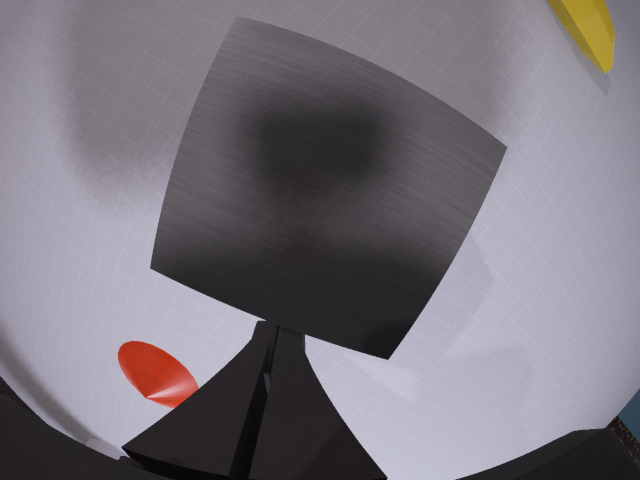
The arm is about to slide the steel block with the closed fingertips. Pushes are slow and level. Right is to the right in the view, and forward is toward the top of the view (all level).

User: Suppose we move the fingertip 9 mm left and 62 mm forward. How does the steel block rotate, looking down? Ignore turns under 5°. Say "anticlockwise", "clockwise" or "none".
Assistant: clockwise
